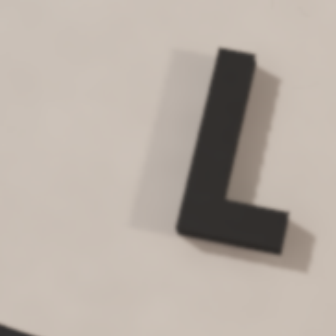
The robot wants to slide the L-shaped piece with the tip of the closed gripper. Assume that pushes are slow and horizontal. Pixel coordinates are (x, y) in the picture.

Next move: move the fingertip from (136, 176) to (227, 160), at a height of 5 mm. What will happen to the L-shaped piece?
It slides along with almost no turn.
